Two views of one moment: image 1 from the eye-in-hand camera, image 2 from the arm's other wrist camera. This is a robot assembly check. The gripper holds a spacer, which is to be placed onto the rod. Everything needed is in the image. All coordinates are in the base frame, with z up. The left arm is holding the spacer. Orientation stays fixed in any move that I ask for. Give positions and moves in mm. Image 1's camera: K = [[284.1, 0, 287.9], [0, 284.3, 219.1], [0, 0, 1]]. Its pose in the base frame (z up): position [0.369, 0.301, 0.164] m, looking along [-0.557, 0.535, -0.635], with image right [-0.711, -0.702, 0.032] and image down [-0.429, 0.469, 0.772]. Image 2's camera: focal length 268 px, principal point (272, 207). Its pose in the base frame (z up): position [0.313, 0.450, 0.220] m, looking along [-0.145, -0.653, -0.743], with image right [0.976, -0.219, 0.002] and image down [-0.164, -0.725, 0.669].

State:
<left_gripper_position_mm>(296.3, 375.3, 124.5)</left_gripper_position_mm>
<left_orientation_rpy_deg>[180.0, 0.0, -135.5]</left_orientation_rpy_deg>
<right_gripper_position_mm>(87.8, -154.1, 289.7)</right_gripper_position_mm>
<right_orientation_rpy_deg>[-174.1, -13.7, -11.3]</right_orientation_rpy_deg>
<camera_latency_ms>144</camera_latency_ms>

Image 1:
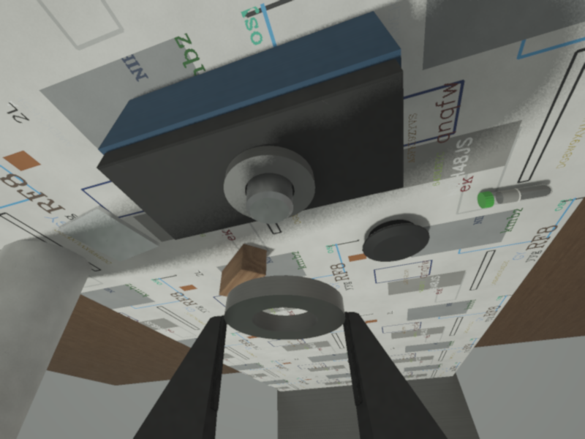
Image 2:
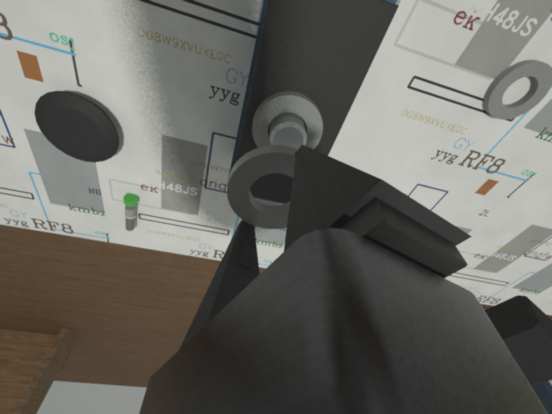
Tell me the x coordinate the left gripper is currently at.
296.3 mm

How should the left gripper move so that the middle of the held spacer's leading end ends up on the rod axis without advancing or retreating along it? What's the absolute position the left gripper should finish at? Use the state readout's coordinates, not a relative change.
(304.8, 375.1, 124.5)
